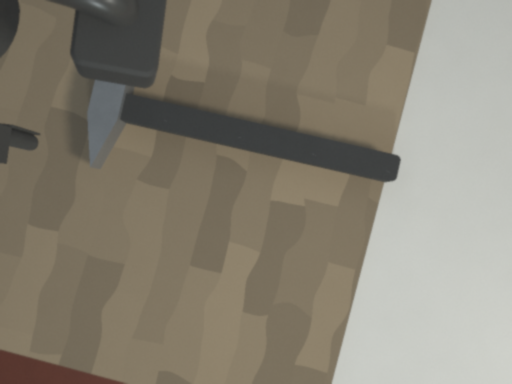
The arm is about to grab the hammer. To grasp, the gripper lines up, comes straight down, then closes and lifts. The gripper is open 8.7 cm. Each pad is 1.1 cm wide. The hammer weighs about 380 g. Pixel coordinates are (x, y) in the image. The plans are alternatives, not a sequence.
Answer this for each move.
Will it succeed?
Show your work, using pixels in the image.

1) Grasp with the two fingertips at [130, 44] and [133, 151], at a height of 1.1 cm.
Way in: clear.
The fingers overlap it by 1.3 cm from their tips.
Width at the pads: 5.5 cm
Once gripped, the pads press on it about 15° from head-on.
Weight: about 380 g
Center of mass: [131, 105], 1.6 cm horizontally from the middle of where it's gripped
The pads can hold that.
Answer: Yes

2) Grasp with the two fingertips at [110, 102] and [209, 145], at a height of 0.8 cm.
Way in: a finger hits the hammer at [101, 104].
Answer: No

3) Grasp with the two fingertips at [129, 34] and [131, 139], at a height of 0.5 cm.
Way in: clear.
The fingers overlap it by 1.9 cm from their tips.
Width at the pads: 5.5 cm
Once gripped, the pads press on it about 15° from head-on.
Weight: about 380 g
Center of mass: [131, 105], 1.3 cm horizontally from the middle of where it's gripped
The pads can hold that.
Answer: Yes

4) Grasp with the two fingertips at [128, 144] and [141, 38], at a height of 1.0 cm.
Way in: clear.
The fingers overlap it by 1.4 cm from their tips.
Width at the pads: 5.2 cm
Once gripped, the pads press on it about 5° from head-on.
Weight: about 380 g
Center of mass: [131, 105], 1.4 cm horizontally from the middle of where it's gripped
The pads can hold that.
Answer: Yes

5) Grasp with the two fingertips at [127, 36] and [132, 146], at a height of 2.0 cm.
Way in: clear.
The fingers overlap it by 0.4 cm from their tips.
They meet a corner or a slope.
That's too steep for friction to hold.
Answer: No

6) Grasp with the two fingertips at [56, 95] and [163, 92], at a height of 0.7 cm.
Way in: clear.
The fingers overlap it by 1.7 cm from their tips.
Width at the pads: 2.6 cm
Once gripped, the pads press on it about 15° from head-on.
Weight: about 380 g
Center of mass: [131, 105], 1.4 cm horizontally from the middle of where it's gripped
The pads can hold that.
Answer: Yes
